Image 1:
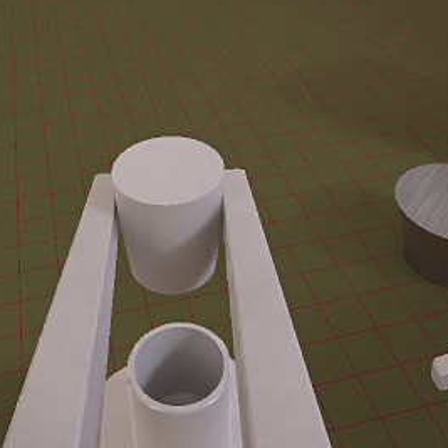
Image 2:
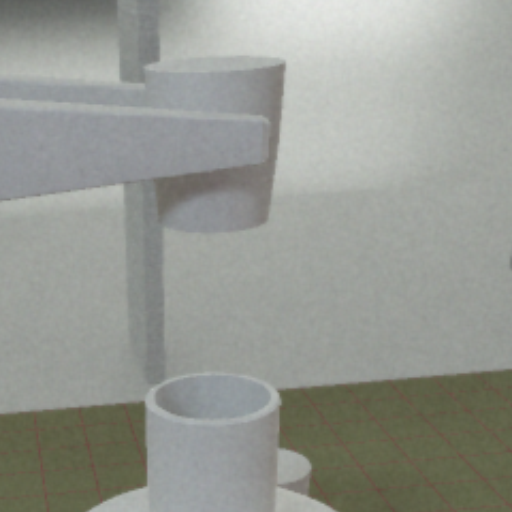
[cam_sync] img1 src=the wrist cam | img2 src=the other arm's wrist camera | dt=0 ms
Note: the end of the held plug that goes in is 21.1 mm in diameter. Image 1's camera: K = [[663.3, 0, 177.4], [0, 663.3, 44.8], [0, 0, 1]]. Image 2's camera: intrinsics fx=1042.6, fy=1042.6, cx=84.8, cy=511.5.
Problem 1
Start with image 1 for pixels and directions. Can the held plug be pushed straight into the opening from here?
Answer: Yes. It's lined up and straight, so guide it straight in.
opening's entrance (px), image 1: (179, 364)
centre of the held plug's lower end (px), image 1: (173, 261)
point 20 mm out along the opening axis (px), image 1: (175, 302)
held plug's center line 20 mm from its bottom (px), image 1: (169, 186)
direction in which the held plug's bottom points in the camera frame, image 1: [0.04, 0.90, 0.44]
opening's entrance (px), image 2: (212, 396)
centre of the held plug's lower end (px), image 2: (213, 219)
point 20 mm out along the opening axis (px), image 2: (212, 290)
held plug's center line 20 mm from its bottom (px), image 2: (214, 93)
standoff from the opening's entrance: 32.2 mm
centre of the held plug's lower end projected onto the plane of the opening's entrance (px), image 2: (212, 396)
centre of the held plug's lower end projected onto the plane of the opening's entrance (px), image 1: (179, 364)
